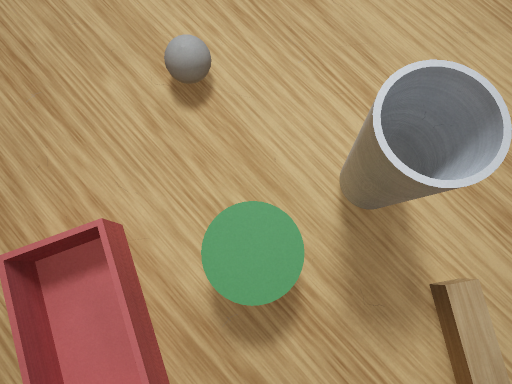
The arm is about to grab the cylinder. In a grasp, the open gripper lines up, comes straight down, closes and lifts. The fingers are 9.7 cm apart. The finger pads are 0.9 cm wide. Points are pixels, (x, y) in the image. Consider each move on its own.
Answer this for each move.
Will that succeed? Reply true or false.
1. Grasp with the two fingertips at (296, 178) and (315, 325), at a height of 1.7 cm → false
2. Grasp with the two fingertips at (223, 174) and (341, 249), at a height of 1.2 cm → false
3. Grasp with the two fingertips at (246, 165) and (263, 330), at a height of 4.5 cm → false
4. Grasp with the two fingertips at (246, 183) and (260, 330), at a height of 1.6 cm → true
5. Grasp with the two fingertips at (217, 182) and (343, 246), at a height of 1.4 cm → false
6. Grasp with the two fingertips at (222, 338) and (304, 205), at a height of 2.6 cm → true
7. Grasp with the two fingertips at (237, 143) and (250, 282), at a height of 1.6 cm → false
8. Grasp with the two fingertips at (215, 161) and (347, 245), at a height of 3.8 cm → false
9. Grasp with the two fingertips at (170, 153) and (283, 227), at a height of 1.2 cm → false
